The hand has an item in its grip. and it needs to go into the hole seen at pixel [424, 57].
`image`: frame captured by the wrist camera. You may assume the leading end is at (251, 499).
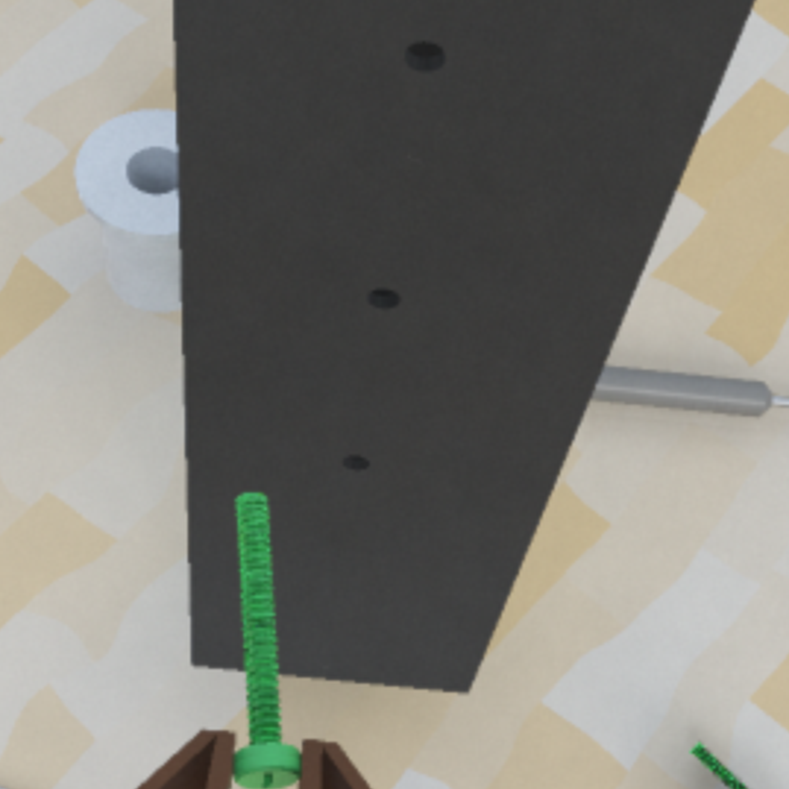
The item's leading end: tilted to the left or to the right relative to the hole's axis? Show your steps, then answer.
Leading end at (251, 499)
20 mm back along its center line: (263, 702)
If it were straight, that would be at (227, 703)
The difference has a component of 35.5 px to the right
At about 11.66 px/mm, that's 35.5 / 11.66 = 3.0 mm
Its tail end leans asin(3.0 / 20) = 9° that way, so its leading end points to the left
=> left
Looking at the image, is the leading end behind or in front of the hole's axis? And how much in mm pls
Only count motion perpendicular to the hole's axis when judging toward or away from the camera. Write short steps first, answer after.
Leading end at (251, 499), hole at (424, 57)
Gap along the axis ≈ 22.3 mm
Pushed straight in, it lands at (275, 301)
Its miss has a component of 255.0 px away from the viewer
Scale that way ≈ 7.32 px/mm
Offset = 255.0 / 7.32 = 34.8 mm
=> behind, 34.8 mm
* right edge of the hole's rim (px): (445, 59)
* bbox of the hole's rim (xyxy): [404, 41, 445, 72]
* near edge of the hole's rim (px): (427, 41)
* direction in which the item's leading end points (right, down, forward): [-0.08, -0.87, 0.49]
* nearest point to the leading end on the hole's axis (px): (409, 285)
